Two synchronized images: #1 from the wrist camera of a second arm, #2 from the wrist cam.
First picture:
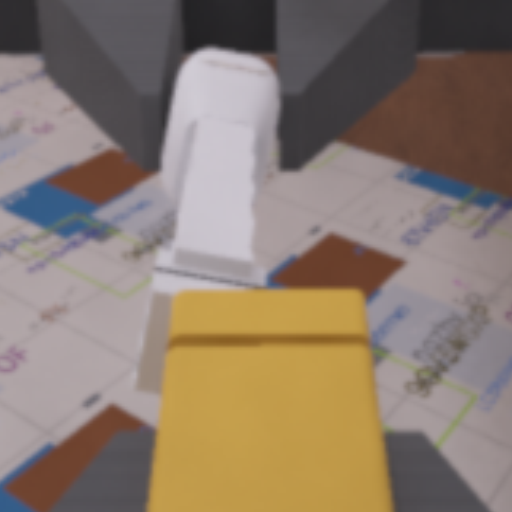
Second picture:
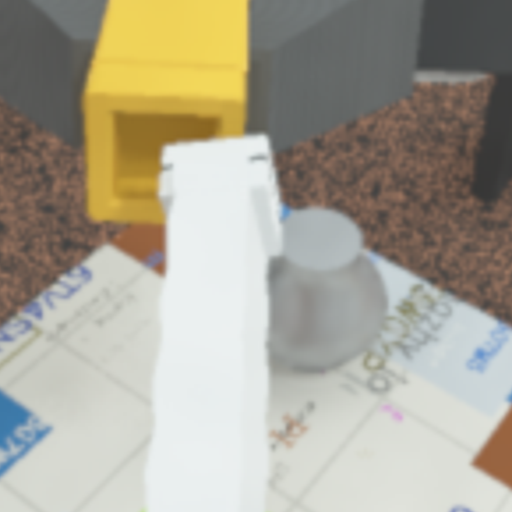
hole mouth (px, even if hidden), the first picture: (269, 360)
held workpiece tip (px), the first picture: (197, 350)
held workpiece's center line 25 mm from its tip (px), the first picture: (209, 241)
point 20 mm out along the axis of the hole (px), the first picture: (268, 238)
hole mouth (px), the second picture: (163, 161)
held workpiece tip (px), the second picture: (224, 174)
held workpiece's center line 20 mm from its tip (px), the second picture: (218, 304)
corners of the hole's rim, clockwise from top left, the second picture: (111, 115), (216, 120), (213, 205), (113, 201)
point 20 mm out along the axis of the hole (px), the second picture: (150, 262)
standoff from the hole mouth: 2 mm
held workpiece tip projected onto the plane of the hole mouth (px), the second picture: (224, 166)
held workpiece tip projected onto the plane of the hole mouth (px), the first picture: (196, 363)
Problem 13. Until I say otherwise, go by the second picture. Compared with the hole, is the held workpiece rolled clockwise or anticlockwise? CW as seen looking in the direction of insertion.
anticlockwise
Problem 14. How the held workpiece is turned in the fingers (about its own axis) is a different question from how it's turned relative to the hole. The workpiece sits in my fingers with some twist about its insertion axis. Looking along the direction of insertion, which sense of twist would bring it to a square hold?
Clockwise
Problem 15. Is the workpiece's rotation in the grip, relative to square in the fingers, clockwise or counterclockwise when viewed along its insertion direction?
Counterclockwise
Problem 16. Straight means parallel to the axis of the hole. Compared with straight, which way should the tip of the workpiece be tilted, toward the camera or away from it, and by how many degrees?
Away from the camera, 12°
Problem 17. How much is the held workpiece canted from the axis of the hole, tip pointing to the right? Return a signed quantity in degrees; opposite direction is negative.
-1
